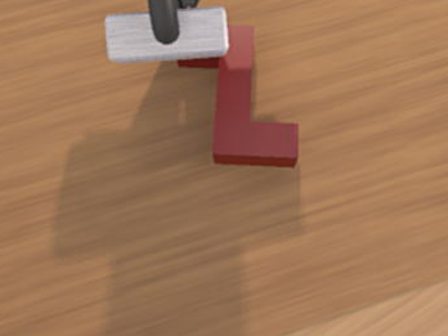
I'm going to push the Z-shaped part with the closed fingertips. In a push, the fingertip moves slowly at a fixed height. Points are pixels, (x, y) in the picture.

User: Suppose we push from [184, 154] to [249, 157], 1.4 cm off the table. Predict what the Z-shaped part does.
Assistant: It slides, and turns counterclockwise by about 25° (seen from above).
